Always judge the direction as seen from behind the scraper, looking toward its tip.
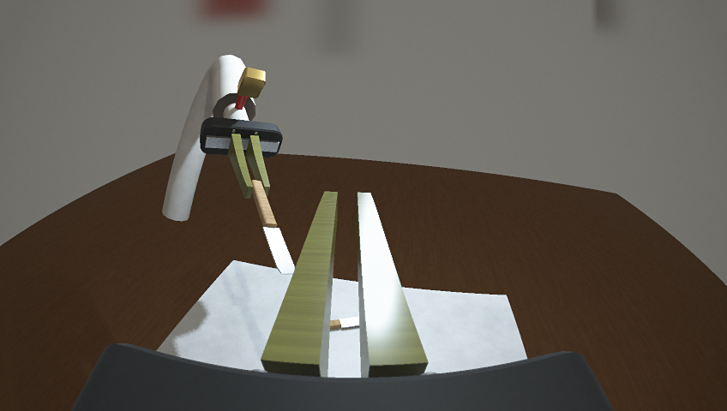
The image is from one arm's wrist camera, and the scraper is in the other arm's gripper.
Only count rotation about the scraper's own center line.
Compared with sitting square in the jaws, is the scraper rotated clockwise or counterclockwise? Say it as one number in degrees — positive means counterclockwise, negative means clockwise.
9
